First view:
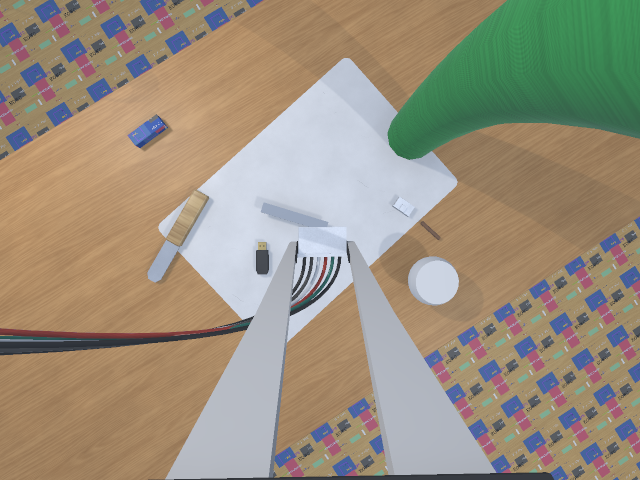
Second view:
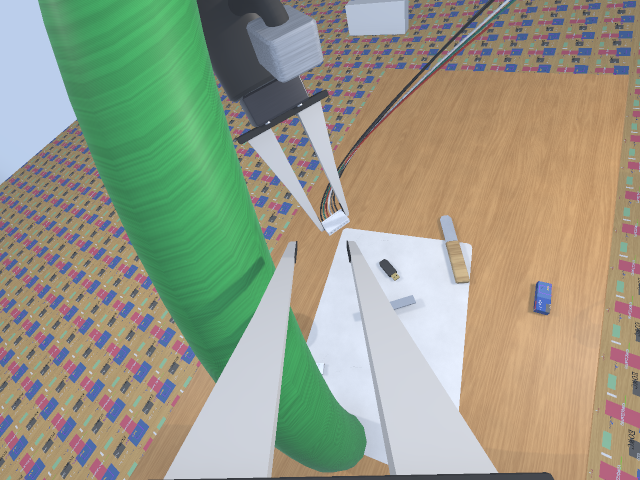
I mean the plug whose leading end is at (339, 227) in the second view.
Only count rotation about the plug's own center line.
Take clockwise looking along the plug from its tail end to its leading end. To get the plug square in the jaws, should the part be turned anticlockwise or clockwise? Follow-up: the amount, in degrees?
6° anticlockwise
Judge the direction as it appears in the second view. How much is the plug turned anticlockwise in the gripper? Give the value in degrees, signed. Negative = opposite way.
6
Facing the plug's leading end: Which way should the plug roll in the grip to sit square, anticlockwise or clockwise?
Clockwise
